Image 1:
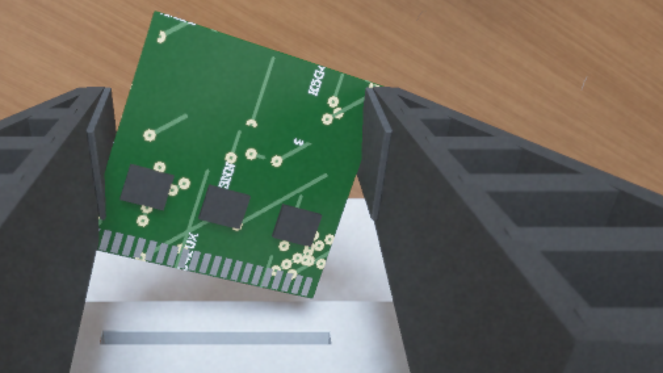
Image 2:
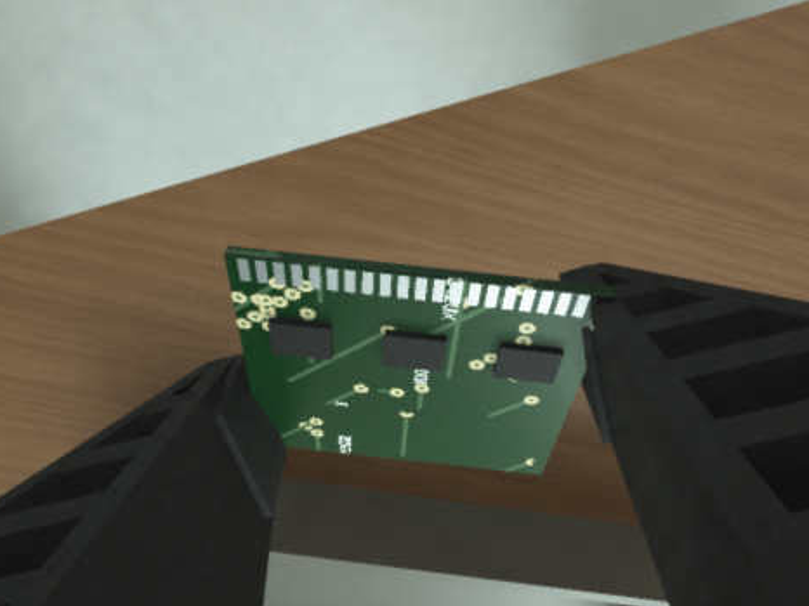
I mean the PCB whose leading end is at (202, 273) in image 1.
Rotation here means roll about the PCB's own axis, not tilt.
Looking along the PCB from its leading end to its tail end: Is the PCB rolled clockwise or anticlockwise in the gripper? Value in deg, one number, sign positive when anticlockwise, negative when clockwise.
-12
